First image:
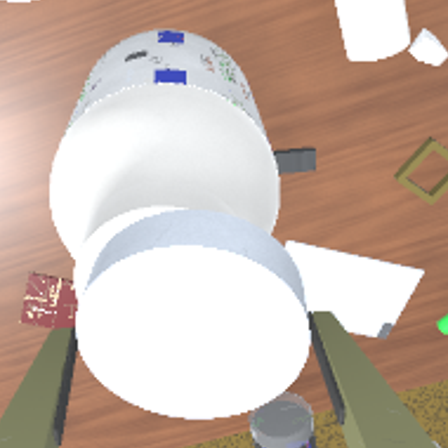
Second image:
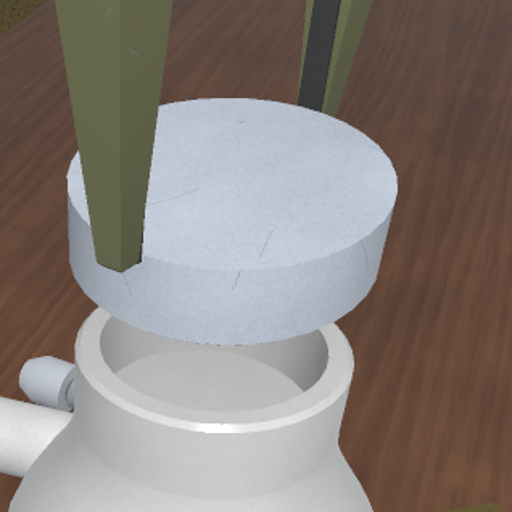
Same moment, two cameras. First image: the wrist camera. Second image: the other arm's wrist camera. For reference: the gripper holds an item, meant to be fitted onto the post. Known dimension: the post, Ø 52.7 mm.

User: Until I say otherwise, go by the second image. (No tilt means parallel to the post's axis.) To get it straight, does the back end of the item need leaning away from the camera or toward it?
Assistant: Away from the camera
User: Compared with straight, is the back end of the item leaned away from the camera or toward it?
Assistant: Toward the camera
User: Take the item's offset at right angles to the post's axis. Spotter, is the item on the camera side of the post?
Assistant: No
